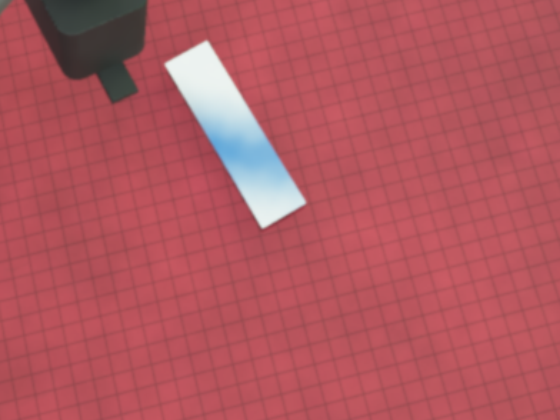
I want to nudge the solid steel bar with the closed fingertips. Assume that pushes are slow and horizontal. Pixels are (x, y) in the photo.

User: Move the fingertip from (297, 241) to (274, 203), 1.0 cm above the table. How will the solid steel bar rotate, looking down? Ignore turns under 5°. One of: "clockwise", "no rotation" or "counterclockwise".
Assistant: no rotation
